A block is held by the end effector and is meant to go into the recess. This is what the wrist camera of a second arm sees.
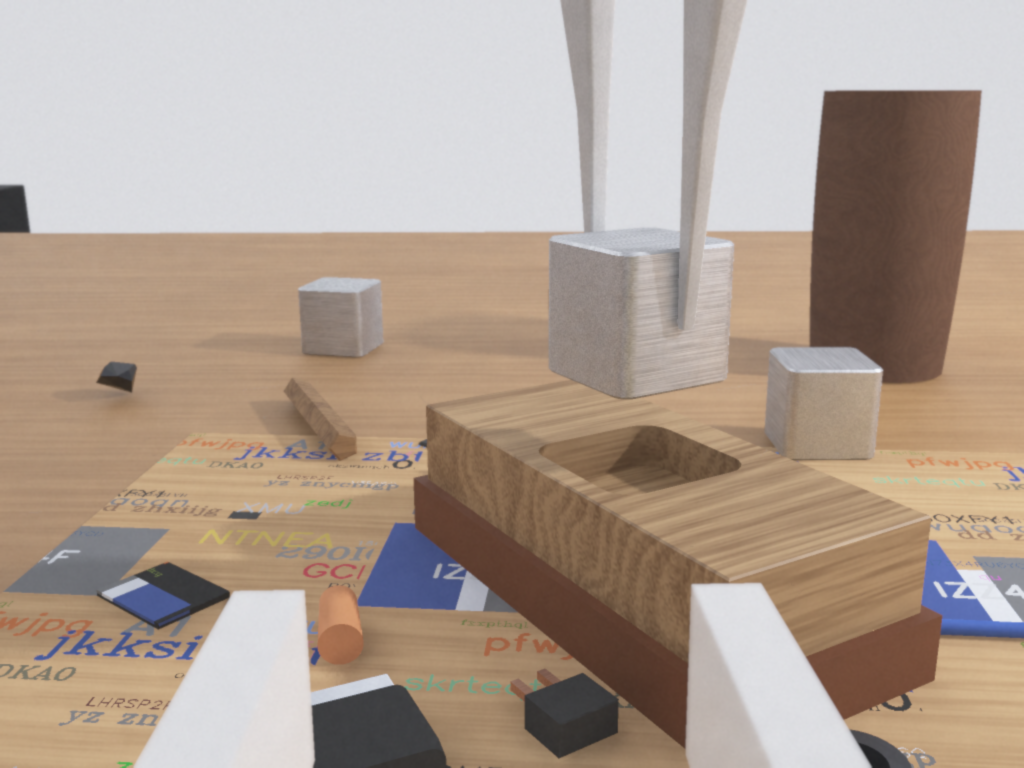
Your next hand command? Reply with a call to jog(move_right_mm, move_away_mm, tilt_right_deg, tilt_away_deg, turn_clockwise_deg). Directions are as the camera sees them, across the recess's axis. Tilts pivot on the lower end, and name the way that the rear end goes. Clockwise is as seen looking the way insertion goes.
jog(1.2, -0.2, 0, 0, 0)
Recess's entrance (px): [638, 456]
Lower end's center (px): [636, 374]
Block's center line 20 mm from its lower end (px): [638, 303]
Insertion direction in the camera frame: [0.01, 0.96, 0.28]
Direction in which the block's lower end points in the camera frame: [0.01, 0.96, 0.28]
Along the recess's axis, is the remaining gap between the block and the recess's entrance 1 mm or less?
No
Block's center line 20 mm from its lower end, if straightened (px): [638, 303]
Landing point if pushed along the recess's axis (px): [633, 456]
